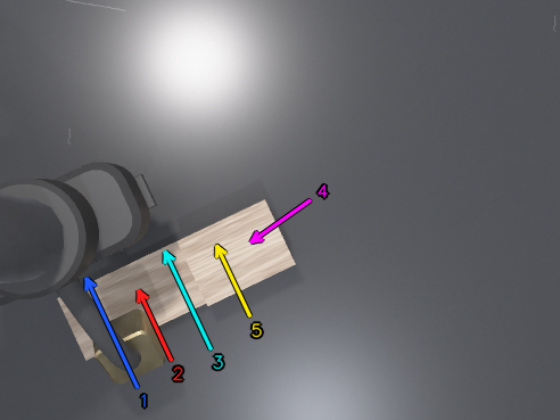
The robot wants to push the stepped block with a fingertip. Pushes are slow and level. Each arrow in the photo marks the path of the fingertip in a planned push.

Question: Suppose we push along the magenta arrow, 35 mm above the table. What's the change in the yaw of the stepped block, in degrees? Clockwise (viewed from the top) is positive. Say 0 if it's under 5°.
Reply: 0
